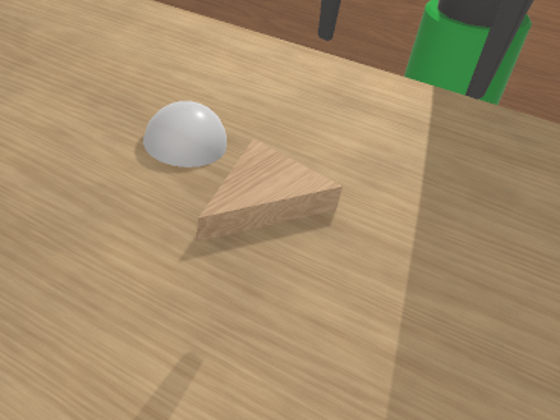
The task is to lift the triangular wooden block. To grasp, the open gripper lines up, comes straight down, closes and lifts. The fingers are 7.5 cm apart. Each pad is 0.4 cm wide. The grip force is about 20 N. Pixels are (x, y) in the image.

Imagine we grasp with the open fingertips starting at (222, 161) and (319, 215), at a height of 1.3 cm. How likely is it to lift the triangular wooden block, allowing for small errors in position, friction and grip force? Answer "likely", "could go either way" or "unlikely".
likely
